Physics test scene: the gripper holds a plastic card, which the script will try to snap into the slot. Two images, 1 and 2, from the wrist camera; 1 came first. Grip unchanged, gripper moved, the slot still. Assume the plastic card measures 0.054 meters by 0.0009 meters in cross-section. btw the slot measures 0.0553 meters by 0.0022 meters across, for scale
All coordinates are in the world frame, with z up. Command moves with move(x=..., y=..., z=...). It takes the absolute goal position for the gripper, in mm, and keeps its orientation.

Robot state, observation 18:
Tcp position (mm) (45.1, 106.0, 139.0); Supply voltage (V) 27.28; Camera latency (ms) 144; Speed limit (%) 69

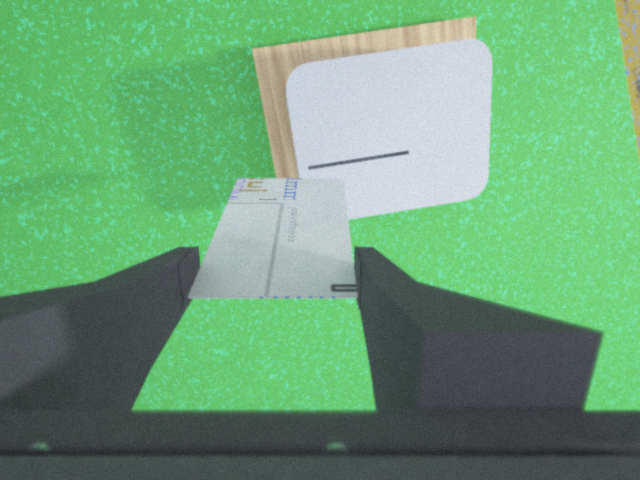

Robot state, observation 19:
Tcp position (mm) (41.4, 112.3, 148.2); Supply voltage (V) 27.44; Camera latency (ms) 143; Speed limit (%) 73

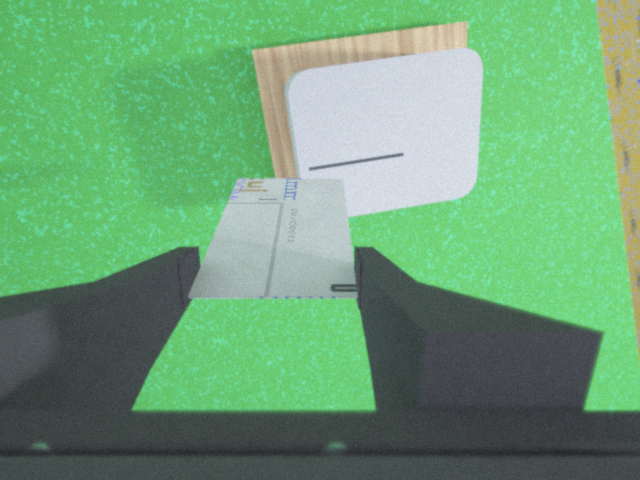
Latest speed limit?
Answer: 73%
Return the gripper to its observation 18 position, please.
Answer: move(x=45.1, y=106.0, z=139.0)
